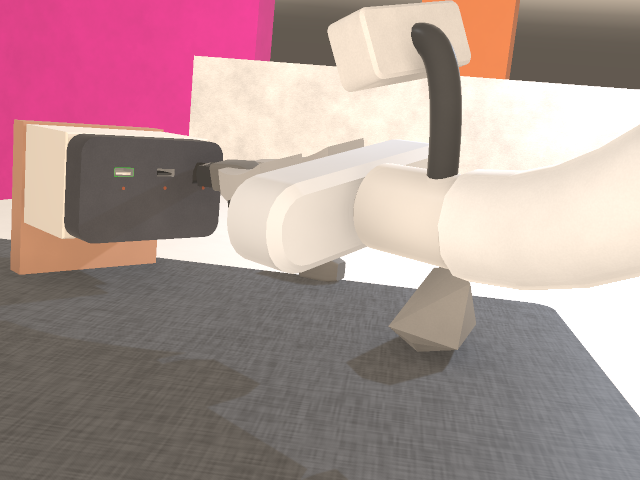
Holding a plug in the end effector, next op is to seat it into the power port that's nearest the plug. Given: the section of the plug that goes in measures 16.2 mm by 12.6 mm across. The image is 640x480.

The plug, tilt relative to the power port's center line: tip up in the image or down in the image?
down

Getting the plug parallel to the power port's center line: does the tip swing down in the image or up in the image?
up

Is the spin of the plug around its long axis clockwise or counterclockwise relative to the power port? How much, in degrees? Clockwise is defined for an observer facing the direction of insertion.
counterclockwise, 12°
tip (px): (206, 173)
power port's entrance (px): (203, 173)
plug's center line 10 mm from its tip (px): (216, 174)
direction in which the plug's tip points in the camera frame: [-0.73, -0.11, 0.67]
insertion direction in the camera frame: [-0.69, -0.19, 0.70]
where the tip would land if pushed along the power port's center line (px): (204, 173)
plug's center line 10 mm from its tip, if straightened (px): (215, 175)
